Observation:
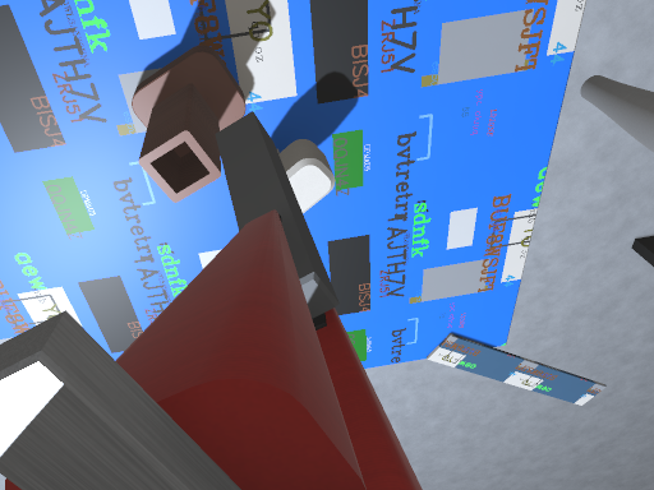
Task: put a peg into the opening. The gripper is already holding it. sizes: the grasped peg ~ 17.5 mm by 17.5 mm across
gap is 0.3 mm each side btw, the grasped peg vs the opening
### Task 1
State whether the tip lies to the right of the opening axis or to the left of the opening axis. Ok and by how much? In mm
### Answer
26.5 mm right
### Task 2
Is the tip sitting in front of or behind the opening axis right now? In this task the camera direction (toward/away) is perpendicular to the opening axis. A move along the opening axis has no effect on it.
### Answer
In front
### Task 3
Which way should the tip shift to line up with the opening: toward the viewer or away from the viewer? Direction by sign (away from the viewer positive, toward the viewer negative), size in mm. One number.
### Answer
16.8
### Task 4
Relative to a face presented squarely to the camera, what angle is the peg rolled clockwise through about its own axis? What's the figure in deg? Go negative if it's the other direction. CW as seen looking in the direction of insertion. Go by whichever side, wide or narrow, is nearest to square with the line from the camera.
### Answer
-15
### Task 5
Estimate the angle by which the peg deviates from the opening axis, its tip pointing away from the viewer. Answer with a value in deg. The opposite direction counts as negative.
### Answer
-6
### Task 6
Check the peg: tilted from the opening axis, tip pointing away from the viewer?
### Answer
No
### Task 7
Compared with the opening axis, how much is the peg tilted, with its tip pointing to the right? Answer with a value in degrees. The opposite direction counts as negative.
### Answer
-7
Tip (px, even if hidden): [244, 136]
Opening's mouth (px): [180, 168]
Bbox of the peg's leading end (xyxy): [218, 113, 269, 158]
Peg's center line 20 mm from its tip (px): [253, 164]
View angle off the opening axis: 28°
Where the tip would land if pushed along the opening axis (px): [244, 132]
